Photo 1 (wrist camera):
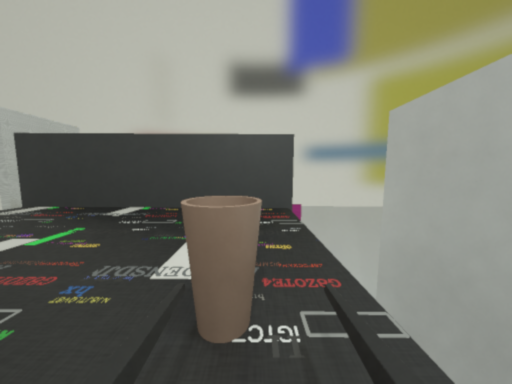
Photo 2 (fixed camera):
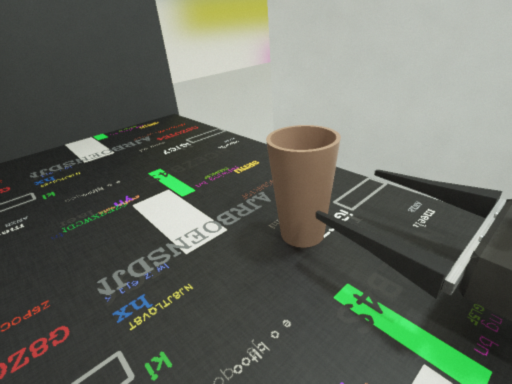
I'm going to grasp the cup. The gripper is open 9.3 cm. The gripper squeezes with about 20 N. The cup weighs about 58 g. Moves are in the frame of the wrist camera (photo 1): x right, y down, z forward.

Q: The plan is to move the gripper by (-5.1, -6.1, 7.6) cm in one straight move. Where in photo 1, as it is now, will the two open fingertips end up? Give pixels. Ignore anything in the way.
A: (164, 194) and (250, 195)

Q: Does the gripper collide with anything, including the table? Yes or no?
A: Yes
